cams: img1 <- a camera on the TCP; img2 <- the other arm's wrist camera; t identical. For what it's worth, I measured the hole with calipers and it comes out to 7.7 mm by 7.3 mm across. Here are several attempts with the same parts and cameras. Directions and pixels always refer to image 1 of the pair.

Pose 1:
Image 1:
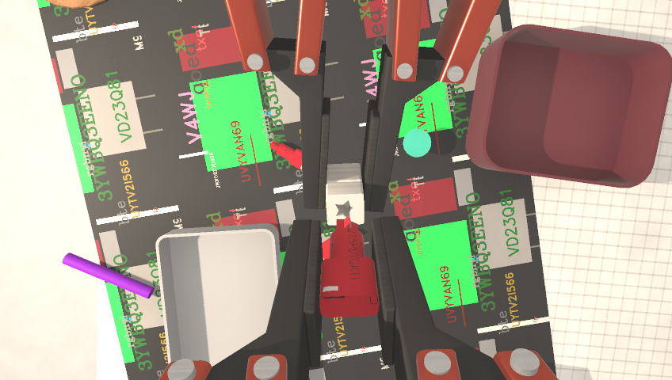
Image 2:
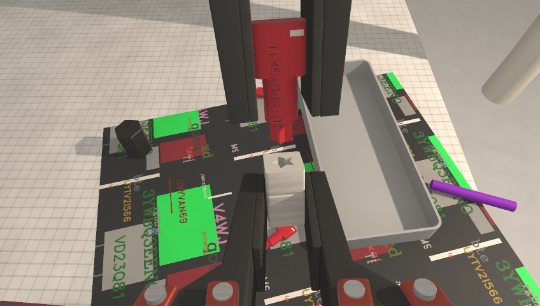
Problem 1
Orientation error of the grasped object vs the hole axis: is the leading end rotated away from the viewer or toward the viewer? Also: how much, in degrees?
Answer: 0°
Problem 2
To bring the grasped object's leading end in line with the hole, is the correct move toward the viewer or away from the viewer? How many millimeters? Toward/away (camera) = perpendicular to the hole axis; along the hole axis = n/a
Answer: 0 mm
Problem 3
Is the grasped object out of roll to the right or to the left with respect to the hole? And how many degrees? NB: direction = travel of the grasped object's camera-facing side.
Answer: 0°
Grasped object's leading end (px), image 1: [345, 224]
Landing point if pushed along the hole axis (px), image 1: [345, 209]
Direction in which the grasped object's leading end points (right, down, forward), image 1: [0.00, -0.51, 0.86]

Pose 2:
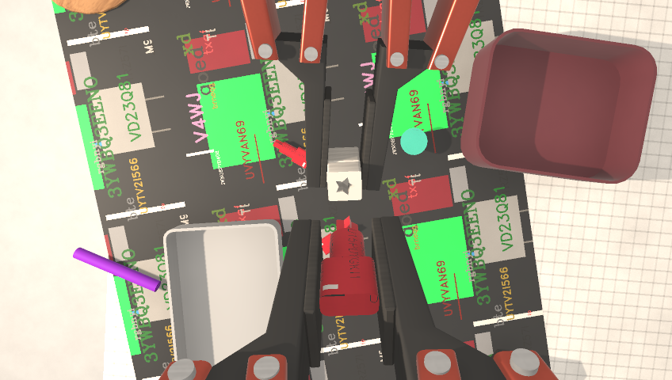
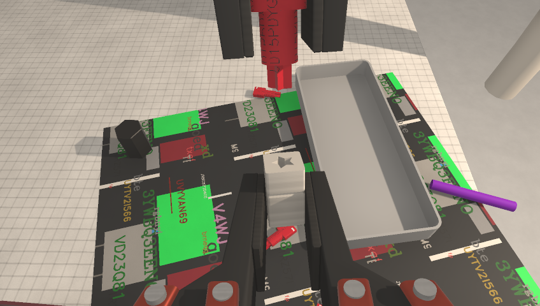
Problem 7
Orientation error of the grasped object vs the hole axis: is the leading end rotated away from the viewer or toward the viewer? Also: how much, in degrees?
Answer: 0°
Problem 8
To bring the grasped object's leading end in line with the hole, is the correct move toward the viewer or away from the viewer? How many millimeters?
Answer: 0 mm
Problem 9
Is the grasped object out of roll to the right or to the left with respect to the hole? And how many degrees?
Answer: 0°
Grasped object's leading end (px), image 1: [346, 224]
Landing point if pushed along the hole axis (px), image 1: [344, 186]
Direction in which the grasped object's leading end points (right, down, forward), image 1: [0.00, -0.49, 0.87]

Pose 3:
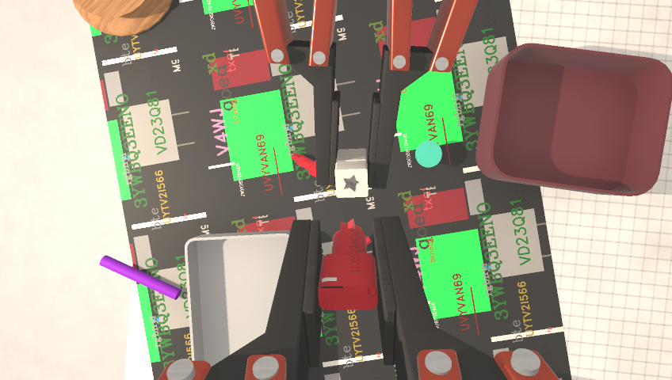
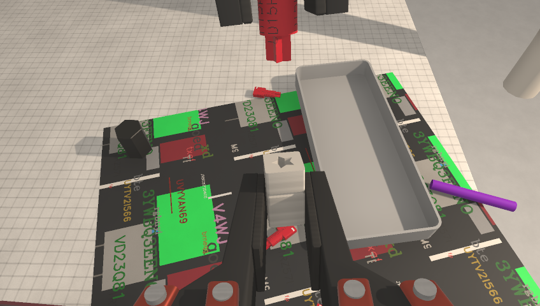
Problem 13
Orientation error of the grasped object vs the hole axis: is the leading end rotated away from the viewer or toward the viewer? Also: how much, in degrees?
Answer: Away, 2°
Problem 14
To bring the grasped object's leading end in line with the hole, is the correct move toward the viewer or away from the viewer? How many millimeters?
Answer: 0 mm
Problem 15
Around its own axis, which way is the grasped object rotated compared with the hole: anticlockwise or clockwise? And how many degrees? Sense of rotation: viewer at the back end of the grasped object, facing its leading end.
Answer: Clockwise, 1°
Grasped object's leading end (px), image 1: [350, 227]
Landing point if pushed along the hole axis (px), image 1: [351, 183]
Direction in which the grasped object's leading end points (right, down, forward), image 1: [0.05, -0.40, 0.91]

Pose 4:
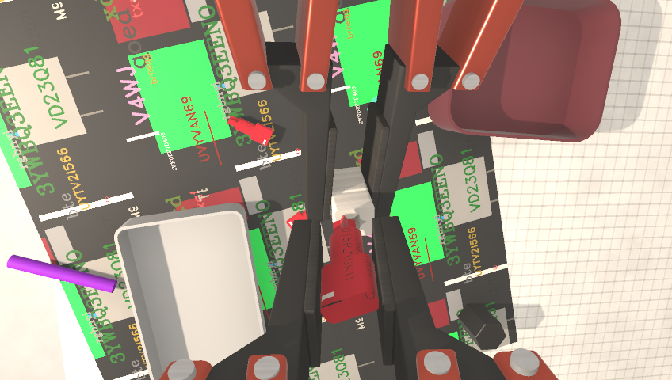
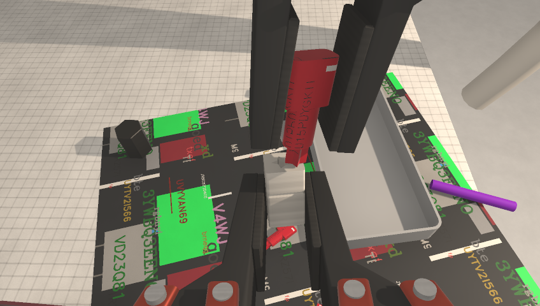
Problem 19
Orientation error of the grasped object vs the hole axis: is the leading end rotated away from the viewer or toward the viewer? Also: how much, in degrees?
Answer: Away, 8°
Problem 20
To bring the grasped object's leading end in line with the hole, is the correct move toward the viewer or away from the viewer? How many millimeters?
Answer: Away, 2 mm
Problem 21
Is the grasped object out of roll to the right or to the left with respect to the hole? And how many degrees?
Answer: Left, 22°
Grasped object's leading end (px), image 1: [344, 223]
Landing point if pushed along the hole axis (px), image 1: [344, 222]
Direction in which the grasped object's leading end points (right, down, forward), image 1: [-0.02, -0.52, 0.85]

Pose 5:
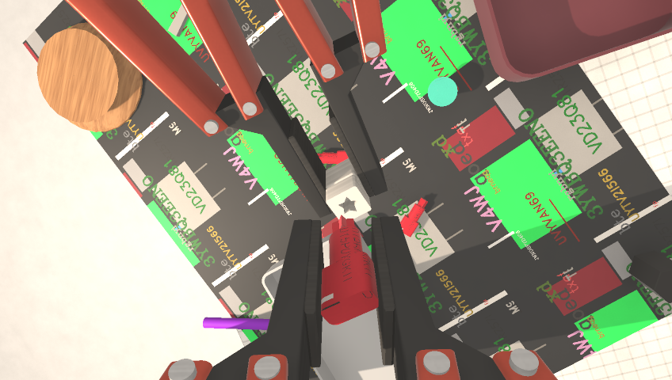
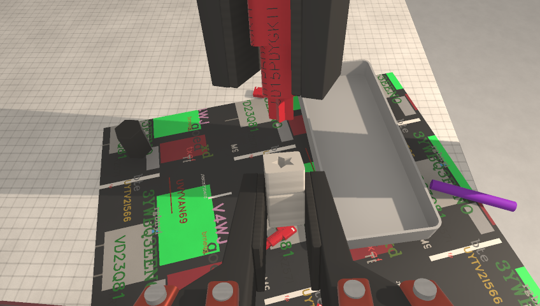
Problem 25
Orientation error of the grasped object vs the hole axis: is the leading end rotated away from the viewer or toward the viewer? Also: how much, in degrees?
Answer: 0°
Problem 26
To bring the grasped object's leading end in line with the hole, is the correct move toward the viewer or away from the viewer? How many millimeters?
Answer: Away, 6 mm
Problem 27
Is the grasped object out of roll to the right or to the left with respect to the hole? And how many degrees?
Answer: 0°
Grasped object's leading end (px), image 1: [343, 223]
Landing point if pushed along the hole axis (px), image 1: [341, 192]
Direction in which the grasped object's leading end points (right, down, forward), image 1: [-0.03, -0.53, 0.85]
